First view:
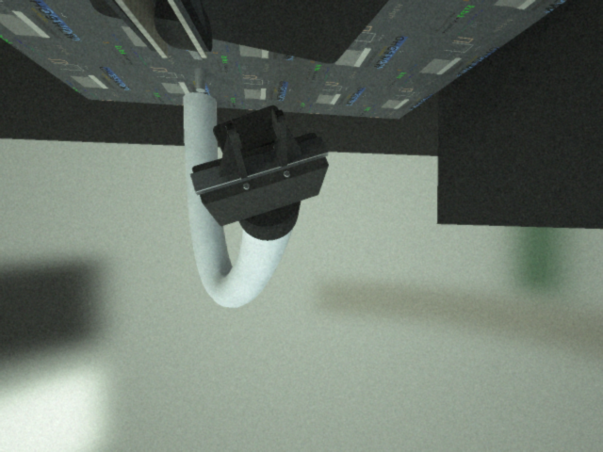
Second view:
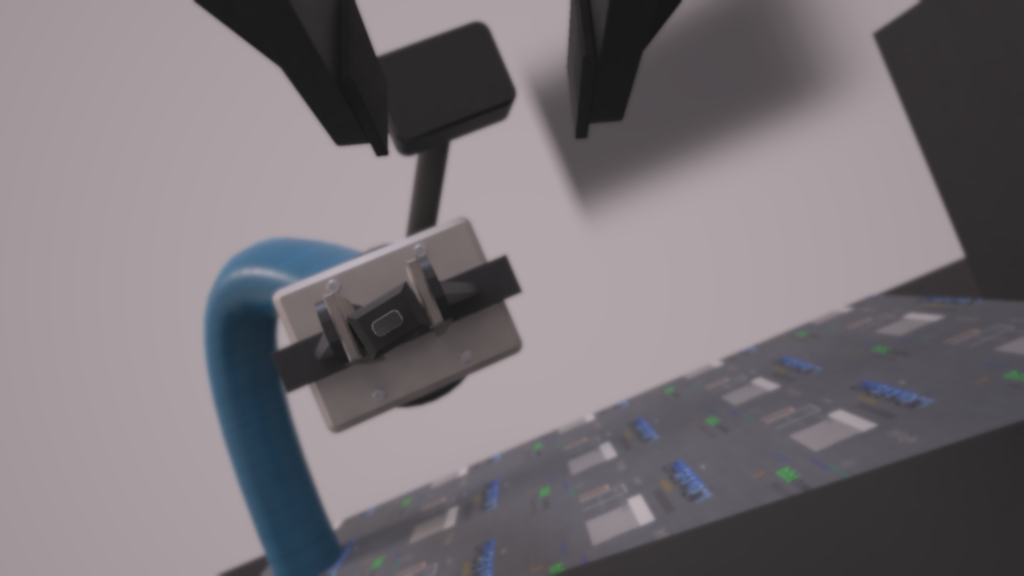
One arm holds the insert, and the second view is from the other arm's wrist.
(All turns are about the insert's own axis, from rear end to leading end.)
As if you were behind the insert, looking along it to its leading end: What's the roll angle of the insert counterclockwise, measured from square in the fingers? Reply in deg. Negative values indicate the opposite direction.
-8.7

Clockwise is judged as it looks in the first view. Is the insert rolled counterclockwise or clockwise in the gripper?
Clockwise

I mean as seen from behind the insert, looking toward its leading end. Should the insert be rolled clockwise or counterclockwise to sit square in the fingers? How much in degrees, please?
Counterclockwise, 8.7°

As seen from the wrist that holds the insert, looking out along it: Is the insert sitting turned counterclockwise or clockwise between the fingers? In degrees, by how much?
Clockwise, 8.7°
